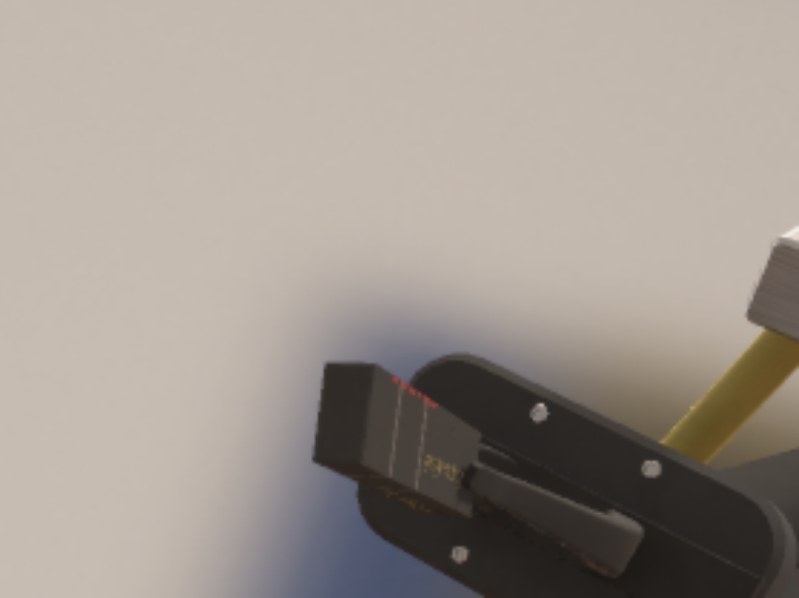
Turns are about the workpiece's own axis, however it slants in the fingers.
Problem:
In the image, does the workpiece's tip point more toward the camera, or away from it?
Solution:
toward

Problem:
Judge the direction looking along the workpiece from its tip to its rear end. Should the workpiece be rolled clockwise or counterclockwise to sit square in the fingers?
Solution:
clockwise
